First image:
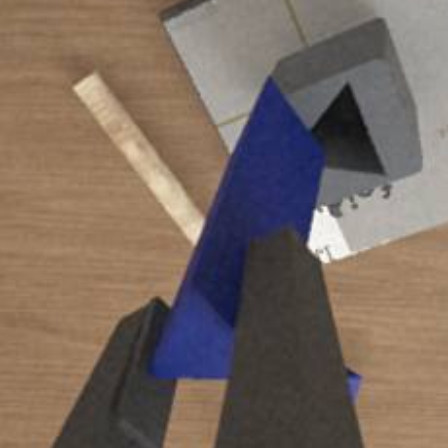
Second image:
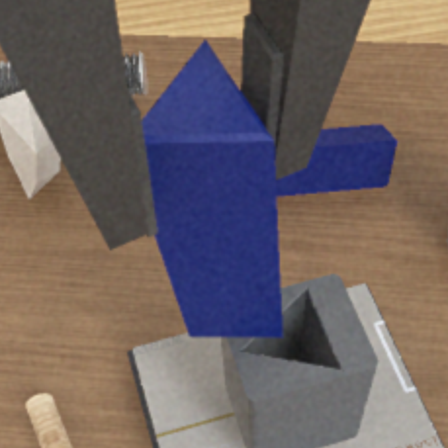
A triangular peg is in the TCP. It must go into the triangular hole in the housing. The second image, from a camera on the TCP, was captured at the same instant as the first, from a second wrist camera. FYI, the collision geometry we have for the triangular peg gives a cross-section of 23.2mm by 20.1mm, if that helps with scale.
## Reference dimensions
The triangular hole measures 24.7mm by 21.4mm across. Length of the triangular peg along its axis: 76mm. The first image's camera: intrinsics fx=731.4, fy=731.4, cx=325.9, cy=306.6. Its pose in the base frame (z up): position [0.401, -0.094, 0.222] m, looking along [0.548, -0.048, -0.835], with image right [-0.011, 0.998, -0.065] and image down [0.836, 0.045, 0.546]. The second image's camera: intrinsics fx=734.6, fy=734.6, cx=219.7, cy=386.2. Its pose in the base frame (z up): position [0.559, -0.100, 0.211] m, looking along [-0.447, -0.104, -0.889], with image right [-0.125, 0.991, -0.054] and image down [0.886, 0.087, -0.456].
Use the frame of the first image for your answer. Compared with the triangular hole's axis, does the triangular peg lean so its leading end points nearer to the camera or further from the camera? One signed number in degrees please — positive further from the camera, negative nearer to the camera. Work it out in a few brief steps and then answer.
If it were straight, the triangular peg would be seen about 21° from end-on
It's seen about 29° from end-on
Its back end leans 29 - 21 = 8° further from the camera, so its leading end points nearer to the camera
So: -8
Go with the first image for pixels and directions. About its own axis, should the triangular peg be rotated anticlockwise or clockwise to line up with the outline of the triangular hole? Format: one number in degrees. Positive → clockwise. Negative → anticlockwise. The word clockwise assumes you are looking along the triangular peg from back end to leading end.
10
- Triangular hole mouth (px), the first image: (339, 140)
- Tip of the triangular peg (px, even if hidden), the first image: (275, 127)
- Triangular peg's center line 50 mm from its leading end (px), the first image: (235, 255)
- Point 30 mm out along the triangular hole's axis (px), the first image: (332, 192)
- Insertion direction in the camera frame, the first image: [0.07, -0.55, 0.83]
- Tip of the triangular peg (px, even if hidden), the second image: (237, 314)
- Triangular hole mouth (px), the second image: (296, 335)
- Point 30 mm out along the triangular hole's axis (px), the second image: (301, 261)
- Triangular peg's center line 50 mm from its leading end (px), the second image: (216, 199)
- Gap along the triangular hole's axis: 2.2 mm
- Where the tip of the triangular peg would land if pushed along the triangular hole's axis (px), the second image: (237, 318)
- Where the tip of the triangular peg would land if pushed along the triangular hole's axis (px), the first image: (276, 124)
